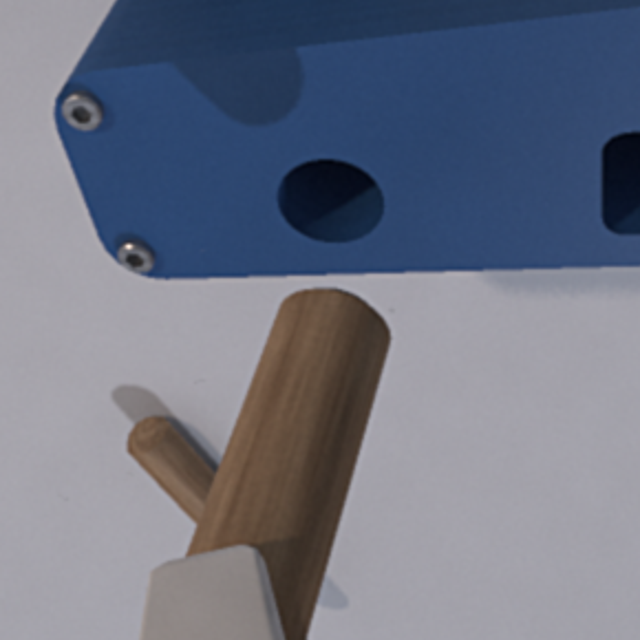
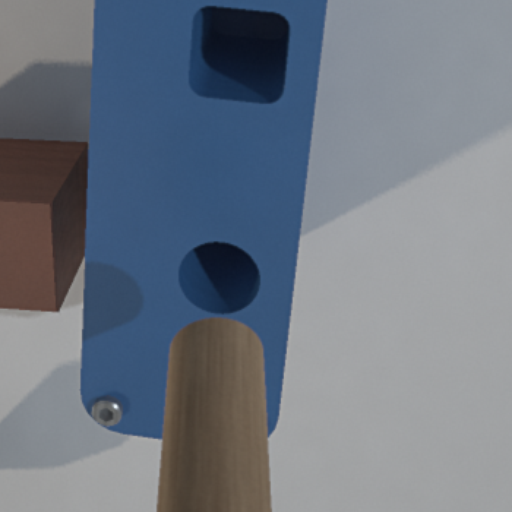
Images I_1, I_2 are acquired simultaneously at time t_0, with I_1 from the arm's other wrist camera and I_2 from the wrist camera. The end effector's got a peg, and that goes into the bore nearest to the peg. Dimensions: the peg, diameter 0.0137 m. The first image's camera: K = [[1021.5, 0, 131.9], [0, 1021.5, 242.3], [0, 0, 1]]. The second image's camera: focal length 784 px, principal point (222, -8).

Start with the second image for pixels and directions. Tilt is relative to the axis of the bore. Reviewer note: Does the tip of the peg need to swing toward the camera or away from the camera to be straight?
The tip needs to swing 8° away from the camera.

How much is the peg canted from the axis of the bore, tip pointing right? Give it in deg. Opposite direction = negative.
-6

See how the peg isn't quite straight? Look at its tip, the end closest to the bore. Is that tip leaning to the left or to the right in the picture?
Left

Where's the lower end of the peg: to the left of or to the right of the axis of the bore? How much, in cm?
right, 0.12 cm

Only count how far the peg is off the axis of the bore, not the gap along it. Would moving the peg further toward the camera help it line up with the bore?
No

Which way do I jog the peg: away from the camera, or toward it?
away
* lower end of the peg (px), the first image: (337, 315)
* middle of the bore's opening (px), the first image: (329, 202)
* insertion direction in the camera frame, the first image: [0.28, -0.64, 0.72]
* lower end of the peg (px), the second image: (216, 342)
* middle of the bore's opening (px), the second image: (219, 278)
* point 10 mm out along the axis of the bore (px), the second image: (212, 315)
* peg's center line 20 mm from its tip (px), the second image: (214, 470)
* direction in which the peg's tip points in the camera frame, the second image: [0.00, -0.39, 0.92]
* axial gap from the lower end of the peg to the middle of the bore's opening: 2.07 cm
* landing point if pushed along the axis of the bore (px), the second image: (228, 261)
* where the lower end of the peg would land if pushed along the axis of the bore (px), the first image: (357, 209)

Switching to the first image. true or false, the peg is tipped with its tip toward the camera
true

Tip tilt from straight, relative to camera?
8° toward the camera.

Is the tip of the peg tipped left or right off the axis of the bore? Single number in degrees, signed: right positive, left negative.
6

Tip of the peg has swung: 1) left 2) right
2
